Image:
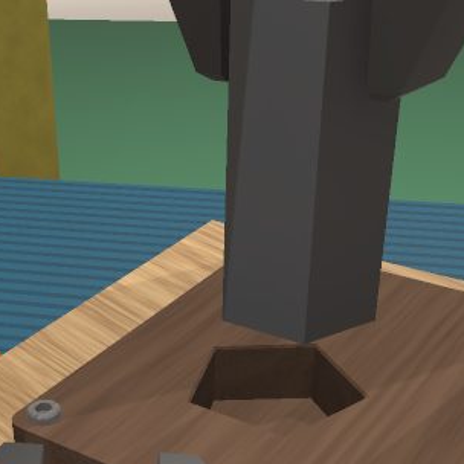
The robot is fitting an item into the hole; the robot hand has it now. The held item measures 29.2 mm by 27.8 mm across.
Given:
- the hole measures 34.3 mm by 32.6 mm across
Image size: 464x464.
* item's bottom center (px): (295, 310)

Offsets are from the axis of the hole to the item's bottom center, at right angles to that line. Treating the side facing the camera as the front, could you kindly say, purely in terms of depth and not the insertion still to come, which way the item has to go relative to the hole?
Toward the front
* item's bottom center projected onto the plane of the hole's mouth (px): (291, 367)

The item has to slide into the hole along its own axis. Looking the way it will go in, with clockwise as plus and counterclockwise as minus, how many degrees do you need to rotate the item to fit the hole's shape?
-2.9°

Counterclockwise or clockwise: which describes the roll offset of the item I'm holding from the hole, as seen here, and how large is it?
Clockwise, 2.9°.
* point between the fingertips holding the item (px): (315, 83)
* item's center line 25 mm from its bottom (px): (304, 185)
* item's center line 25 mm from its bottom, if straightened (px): (304, 189)
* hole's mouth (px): (273, 383)
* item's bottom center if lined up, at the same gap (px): (277, 324)

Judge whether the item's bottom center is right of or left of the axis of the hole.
right

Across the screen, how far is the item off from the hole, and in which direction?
3.3 mm to the right

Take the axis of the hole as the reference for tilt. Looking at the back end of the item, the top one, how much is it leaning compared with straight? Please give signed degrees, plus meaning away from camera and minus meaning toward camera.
+4.2°

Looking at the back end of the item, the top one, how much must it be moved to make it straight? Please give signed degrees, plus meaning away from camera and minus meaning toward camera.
-4.2°
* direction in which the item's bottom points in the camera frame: [0.03, 0.87, 0.50]
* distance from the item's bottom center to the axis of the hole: 7.0 mm
